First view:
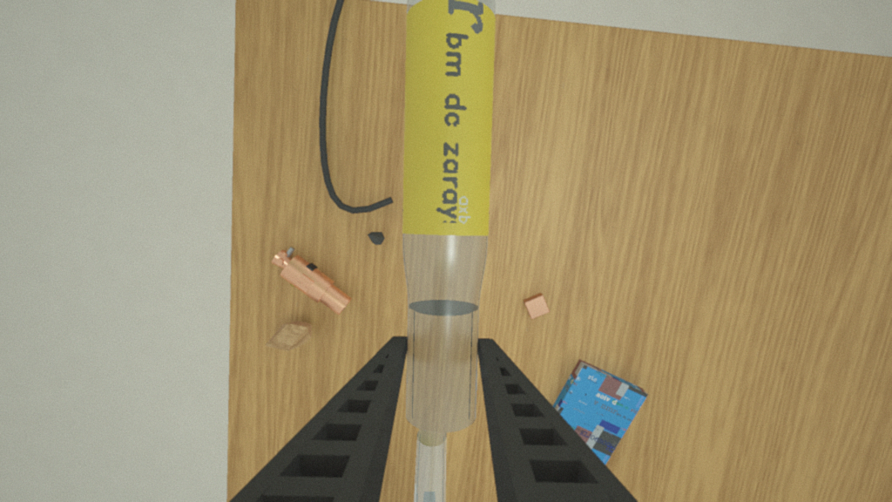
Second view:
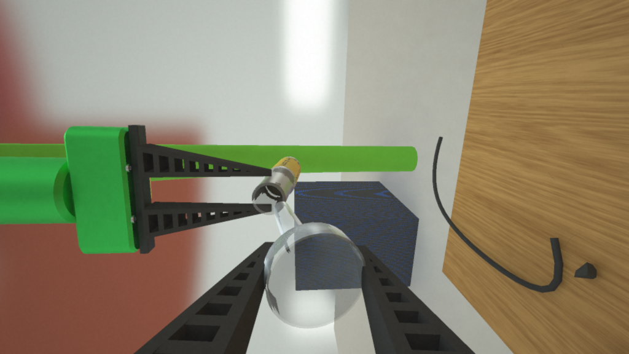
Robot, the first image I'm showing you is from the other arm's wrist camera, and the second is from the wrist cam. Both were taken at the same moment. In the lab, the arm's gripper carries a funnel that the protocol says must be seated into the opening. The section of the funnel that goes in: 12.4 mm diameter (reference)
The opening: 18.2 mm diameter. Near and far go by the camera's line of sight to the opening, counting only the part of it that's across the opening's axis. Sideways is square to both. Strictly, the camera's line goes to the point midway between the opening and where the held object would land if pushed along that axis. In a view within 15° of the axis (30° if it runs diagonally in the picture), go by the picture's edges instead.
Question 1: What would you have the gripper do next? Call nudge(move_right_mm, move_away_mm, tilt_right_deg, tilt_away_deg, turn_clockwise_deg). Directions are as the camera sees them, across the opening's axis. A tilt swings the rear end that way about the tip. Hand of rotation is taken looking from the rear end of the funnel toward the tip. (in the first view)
nudge(2.8, -9.9, 1, -17, 0)
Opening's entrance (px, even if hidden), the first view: (440, 415)
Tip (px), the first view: (431, 435)
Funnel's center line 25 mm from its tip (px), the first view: (430, 488)
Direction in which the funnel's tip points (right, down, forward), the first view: [0.04, -0.94, -0.35]
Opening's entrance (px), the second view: (268, 199)
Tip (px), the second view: (281, 209)
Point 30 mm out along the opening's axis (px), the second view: (258, 213)
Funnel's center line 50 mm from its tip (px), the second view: (299, 245)
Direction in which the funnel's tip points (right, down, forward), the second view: [-0.27, -0.21, 0.94]
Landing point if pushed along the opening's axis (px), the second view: (283, 203)
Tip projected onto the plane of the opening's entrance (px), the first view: (432, 401)

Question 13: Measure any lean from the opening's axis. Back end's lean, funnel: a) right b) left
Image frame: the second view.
a

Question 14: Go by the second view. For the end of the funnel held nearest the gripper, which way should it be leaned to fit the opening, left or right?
left
